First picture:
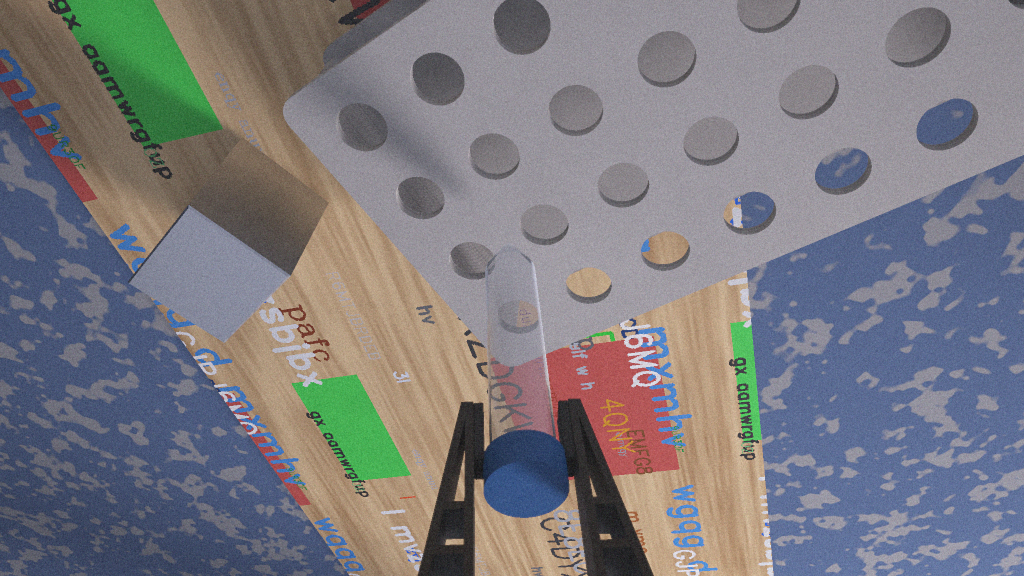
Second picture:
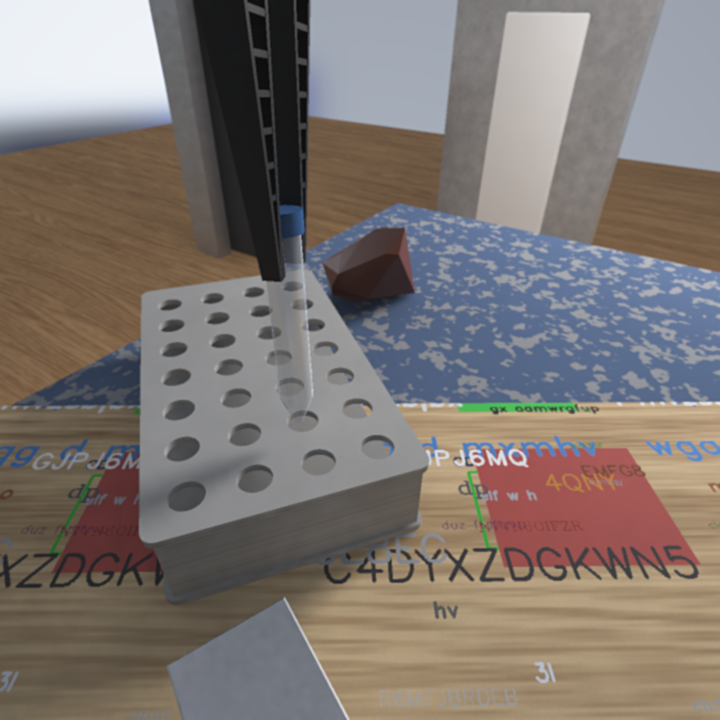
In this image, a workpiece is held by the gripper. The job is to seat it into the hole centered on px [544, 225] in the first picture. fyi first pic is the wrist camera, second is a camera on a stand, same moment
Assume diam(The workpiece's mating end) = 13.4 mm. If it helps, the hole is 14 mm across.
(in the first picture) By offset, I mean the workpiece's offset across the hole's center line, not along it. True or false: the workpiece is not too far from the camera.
False
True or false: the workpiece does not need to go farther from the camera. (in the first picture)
True
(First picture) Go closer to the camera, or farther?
Closer.
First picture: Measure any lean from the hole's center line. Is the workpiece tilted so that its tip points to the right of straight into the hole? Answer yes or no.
no
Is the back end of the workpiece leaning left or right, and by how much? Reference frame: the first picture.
Right, 7°
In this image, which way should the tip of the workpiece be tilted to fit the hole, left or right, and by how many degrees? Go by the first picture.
Right, 7 degrees
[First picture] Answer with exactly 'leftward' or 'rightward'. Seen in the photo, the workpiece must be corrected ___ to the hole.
rightward
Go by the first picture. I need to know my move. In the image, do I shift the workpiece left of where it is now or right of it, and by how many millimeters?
Right of it, 9.2 mm
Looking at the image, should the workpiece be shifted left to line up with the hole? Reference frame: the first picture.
No
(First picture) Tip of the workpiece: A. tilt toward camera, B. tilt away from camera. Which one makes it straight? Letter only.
A
